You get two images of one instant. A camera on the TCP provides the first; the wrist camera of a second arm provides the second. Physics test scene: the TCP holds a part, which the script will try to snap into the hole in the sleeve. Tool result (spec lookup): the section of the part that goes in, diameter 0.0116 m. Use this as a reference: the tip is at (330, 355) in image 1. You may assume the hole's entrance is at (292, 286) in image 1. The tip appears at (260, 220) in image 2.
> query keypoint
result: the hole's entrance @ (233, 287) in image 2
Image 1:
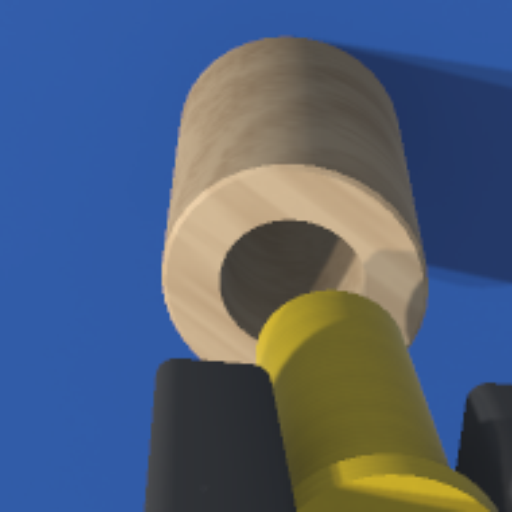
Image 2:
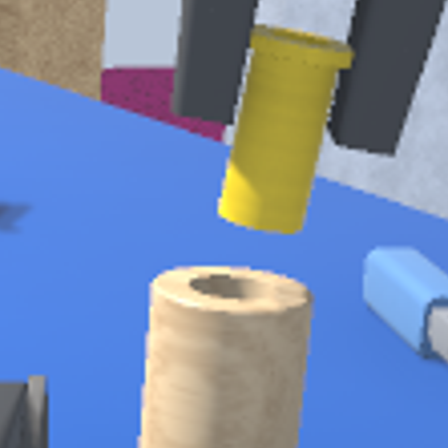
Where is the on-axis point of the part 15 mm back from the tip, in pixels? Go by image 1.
(364, 481)
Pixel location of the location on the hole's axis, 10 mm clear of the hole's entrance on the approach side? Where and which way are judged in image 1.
(294, 351)
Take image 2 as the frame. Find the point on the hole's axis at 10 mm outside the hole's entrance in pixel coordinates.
(240, 215)
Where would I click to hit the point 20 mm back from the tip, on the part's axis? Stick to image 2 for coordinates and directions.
(292, 72)
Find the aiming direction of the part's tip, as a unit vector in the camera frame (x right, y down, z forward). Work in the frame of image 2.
[-0.19, 0.92, 0.35]
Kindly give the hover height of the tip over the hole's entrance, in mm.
9.6 mm
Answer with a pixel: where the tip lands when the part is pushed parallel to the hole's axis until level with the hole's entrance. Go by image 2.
(253, 289)
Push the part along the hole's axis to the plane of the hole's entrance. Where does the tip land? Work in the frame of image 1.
(326, 292)
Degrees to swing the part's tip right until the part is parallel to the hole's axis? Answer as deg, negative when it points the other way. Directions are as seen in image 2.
+7
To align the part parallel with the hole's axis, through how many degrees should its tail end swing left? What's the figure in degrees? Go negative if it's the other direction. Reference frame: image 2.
+7
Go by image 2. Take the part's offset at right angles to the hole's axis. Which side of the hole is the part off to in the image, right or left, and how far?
Right, 2.8 mm
